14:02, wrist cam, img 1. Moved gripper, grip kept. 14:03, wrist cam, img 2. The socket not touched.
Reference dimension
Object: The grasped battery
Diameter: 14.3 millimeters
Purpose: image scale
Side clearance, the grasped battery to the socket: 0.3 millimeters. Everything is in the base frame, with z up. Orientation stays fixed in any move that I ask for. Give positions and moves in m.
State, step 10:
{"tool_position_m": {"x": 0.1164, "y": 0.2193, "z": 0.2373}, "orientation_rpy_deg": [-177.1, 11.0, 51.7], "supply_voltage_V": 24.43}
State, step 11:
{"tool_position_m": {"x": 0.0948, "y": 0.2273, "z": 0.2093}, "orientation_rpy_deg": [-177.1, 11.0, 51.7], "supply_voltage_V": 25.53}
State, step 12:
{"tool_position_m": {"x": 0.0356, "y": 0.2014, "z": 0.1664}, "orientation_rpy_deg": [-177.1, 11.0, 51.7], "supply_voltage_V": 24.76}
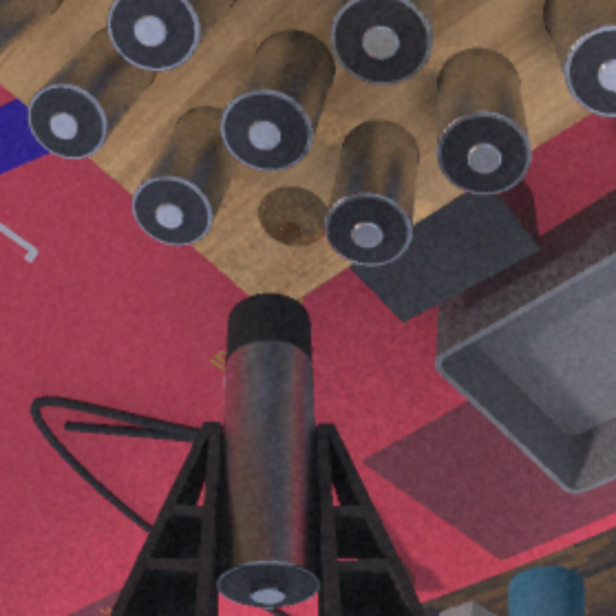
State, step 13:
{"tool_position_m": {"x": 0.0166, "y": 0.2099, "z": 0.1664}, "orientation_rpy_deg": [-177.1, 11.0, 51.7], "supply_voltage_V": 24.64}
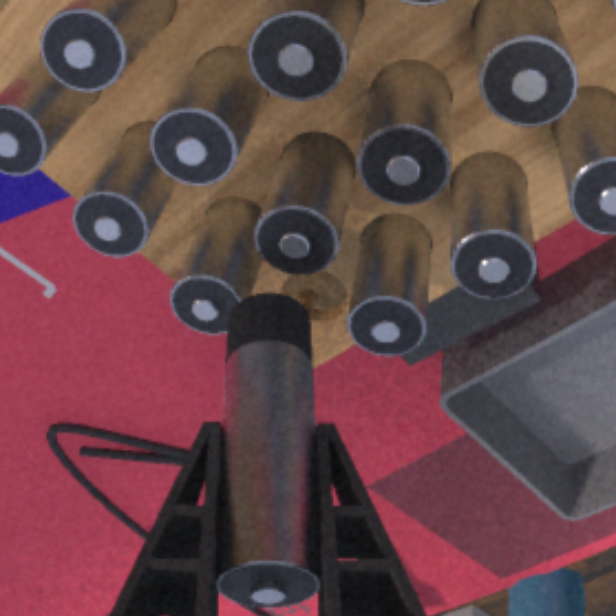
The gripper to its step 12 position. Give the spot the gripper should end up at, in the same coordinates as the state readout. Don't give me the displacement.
{"x": 0.0356, "y": 0.2014, "z": 0.1664}
